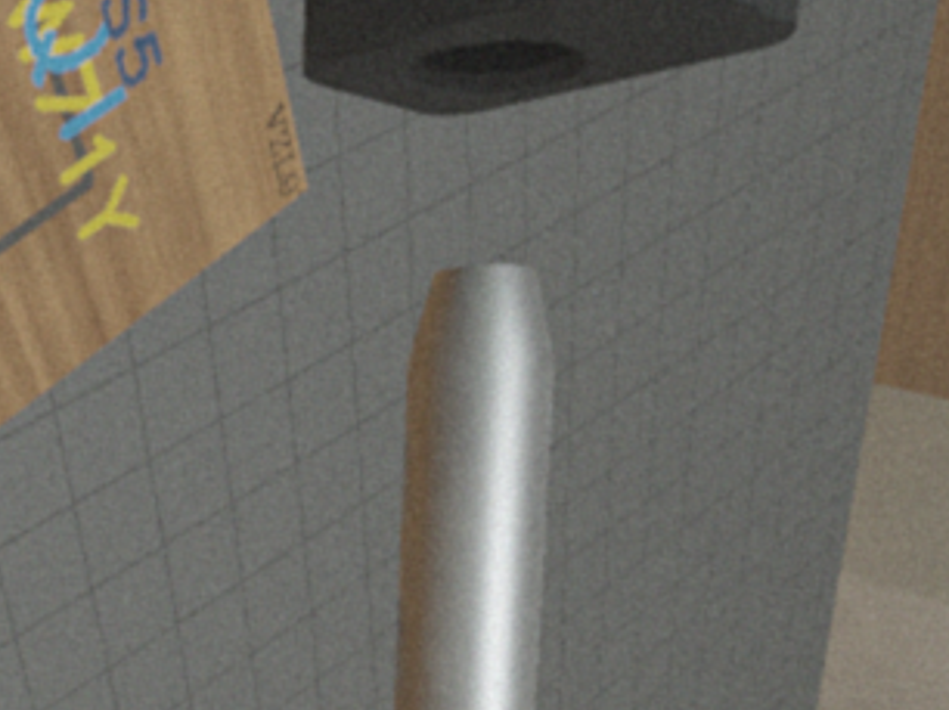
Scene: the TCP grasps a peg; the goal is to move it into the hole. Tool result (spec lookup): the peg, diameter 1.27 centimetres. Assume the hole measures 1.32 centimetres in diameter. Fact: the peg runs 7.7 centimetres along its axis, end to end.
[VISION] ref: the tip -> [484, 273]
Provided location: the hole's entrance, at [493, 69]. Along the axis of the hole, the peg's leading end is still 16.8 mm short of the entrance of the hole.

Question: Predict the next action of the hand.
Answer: It's lined up and straight, so guide it straight in.
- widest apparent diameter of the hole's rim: 158 px
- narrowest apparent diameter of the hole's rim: 42 px
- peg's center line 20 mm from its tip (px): [473, 503]
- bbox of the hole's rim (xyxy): [415, 46, 573, 90]
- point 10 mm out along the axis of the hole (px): [487, 191]
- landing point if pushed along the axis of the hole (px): [493, 69]
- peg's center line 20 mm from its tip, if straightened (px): [473, 503]
